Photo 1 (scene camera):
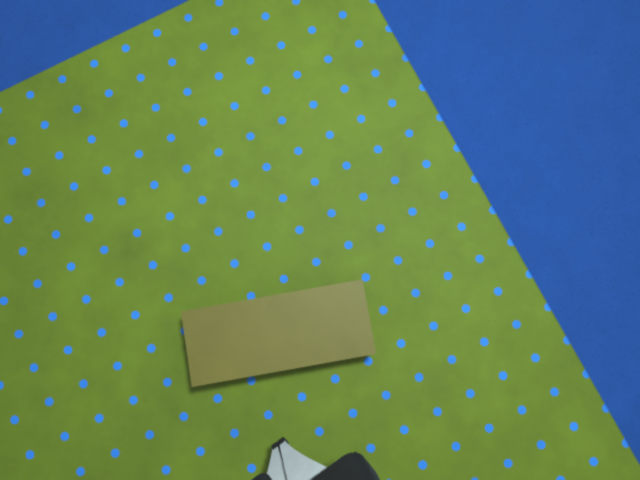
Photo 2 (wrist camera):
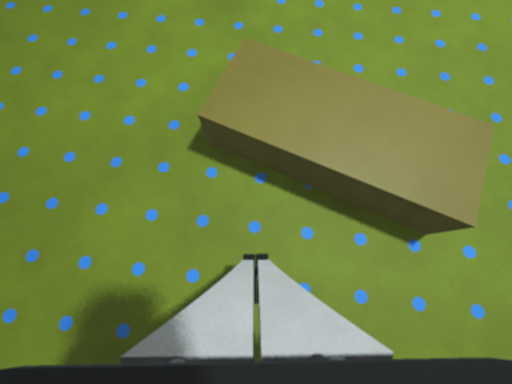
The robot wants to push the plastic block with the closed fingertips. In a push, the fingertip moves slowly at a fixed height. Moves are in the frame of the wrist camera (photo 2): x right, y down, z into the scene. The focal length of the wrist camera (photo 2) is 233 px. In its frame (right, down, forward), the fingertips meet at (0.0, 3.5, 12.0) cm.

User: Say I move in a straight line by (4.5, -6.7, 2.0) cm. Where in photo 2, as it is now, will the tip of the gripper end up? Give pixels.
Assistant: (331, 140)

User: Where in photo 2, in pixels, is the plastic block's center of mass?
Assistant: (334, 135)

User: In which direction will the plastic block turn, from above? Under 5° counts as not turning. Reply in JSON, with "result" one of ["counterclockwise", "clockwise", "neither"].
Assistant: {"result": "neither"}

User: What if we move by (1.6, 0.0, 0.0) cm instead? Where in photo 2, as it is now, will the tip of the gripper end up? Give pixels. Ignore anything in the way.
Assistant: (287, 260)

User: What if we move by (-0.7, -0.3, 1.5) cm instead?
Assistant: (244, 247)

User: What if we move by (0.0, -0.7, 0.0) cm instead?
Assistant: (255, 246)
